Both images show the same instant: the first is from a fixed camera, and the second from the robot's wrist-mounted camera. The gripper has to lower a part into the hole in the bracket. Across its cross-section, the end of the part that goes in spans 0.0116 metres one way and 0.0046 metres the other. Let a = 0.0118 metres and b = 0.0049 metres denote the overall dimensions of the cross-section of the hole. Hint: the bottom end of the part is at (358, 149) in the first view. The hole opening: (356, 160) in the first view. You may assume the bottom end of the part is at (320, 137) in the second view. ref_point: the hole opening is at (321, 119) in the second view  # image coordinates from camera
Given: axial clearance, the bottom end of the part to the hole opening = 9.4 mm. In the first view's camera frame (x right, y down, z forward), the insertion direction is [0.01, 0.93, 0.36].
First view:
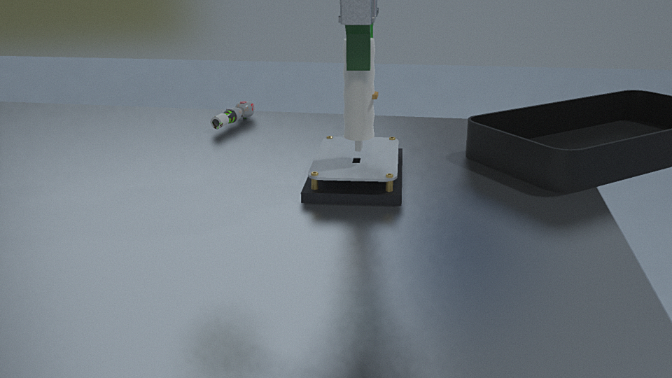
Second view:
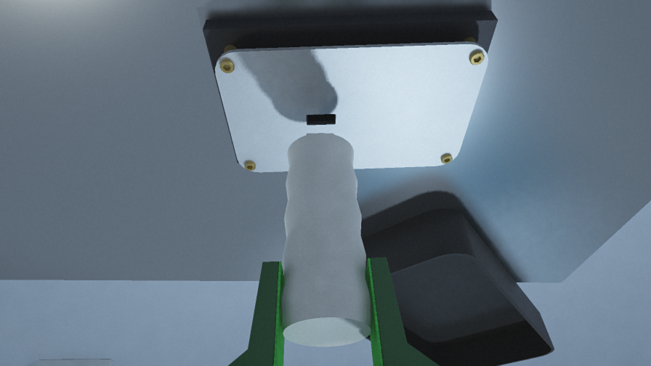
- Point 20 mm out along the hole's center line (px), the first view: (356, 135)
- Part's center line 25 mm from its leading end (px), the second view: (321, 181)
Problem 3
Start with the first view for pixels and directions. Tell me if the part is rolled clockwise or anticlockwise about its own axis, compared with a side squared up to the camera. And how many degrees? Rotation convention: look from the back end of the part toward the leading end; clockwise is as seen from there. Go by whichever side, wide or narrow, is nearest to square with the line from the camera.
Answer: Hard to tell from this view: probably between 21° clockwise and 11° anticlockwise. A closer look or another angle would help.
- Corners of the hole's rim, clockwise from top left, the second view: (307, 115), (334, 114), (334, 123), (307, 124)
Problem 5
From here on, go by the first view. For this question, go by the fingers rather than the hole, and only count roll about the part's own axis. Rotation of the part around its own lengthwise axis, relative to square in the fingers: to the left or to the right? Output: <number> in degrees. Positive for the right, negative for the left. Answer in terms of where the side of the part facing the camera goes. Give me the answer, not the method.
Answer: -3
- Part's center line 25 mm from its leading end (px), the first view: (358, 117)
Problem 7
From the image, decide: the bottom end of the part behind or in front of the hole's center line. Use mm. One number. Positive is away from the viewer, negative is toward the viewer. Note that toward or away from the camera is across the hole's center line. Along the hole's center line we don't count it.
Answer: -0.9
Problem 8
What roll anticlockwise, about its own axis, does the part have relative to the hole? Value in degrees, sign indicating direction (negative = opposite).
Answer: -3
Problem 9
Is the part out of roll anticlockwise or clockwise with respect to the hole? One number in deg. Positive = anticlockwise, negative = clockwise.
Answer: -3
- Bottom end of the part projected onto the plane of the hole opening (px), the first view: (358, 160)
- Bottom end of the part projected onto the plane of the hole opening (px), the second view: (319, 122)
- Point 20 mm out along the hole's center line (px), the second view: (322, 151)
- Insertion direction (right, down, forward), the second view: [-0.03, -0.75, 0.67]
